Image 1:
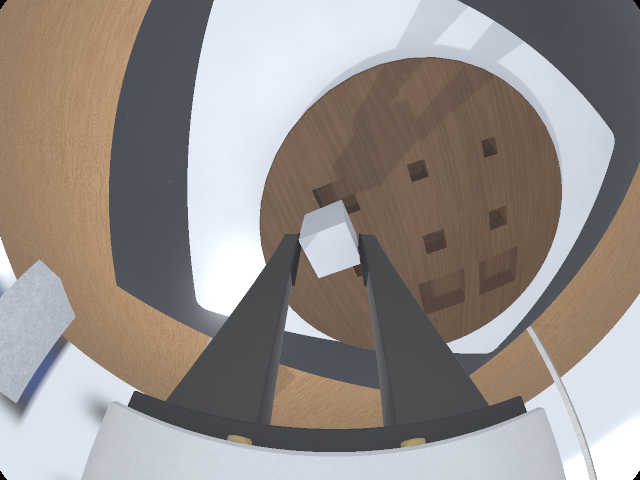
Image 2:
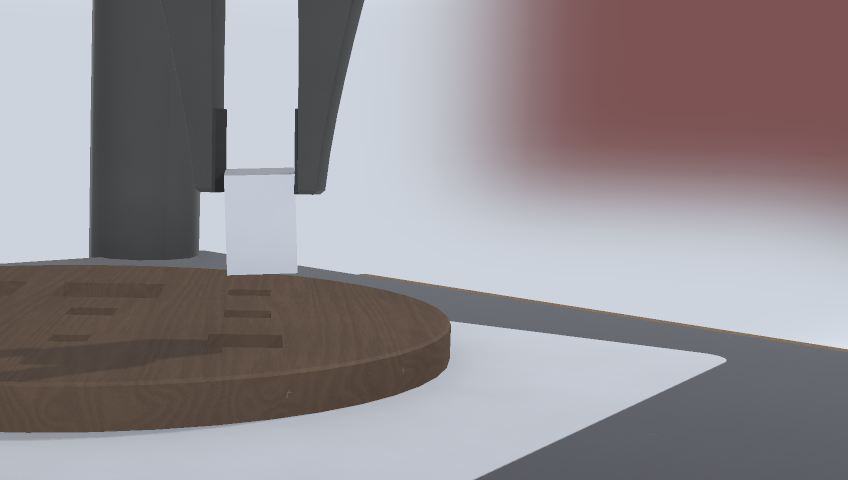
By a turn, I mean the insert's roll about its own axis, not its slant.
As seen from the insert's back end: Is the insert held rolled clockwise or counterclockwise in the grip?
counterclockwise
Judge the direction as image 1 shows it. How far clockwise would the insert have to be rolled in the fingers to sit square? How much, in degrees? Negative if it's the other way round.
23
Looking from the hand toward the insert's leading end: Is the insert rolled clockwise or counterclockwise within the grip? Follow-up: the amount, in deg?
counterclockwise, 23 degrees
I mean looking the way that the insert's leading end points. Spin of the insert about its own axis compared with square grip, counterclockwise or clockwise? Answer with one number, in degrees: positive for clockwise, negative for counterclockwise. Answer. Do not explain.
-23
